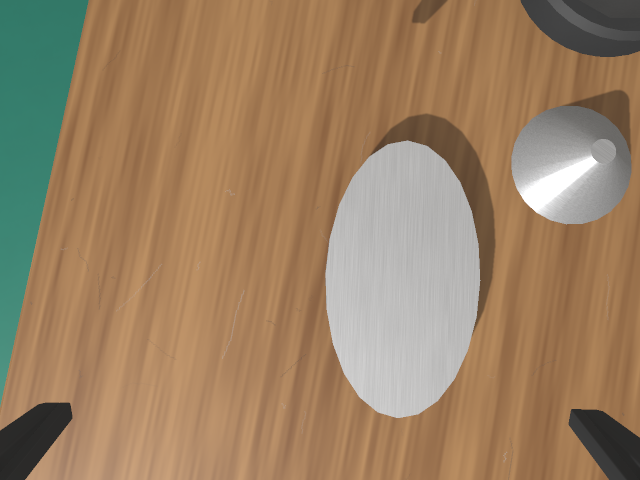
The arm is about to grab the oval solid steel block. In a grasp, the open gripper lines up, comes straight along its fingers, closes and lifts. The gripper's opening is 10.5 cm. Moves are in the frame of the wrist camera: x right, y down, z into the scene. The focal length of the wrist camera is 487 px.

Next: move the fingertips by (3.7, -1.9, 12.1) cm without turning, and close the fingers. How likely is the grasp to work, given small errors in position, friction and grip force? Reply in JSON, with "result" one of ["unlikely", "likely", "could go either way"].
{"result": "likely"}

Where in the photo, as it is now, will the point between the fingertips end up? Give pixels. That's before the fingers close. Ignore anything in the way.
(400, 277)

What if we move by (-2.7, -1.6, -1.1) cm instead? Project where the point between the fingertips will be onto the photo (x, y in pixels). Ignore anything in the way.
(179, 346)

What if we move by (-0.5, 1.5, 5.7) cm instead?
(303, 395)

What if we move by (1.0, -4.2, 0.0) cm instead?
(368, 216)

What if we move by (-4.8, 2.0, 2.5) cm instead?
(137, 453)

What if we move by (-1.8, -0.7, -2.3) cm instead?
(209, 422)
